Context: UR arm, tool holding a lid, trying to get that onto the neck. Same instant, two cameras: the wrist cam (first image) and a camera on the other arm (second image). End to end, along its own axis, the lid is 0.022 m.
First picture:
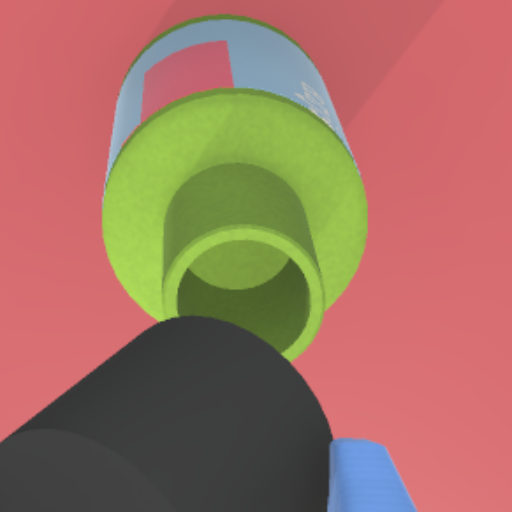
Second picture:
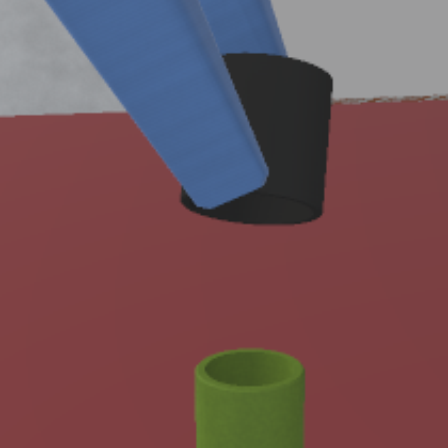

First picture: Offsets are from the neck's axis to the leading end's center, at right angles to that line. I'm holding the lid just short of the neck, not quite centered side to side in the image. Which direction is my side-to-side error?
Leftward.
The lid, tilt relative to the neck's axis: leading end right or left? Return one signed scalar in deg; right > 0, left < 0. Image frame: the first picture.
30
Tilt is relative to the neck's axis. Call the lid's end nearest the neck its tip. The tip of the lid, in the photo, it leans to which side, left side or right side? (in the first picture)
right
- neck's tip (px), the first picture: (243, 302)
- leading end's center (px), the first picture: (222, 433)
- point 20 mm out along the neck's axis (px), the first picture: (254, 396)
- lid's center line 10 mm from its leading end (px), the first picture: (165, 489)
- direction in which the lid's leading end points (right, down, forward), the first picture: [0.55, -0.20, 0.81]
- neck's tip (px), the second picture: (249, 368)
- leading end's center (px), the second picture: (251, 208)
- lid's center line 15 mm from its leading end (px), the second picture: (259, 118)
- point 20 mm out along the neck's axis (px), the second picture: (249, 251)
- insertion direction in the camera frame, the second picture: [0.00, 0.94, 0.33]
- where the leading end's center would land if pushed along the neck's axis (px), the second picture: (251, 360)
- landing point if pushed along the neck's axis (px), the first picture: (213, 305)
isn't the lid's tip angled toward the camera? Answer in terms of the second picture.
yes
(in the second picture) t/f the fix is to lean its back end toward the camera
true
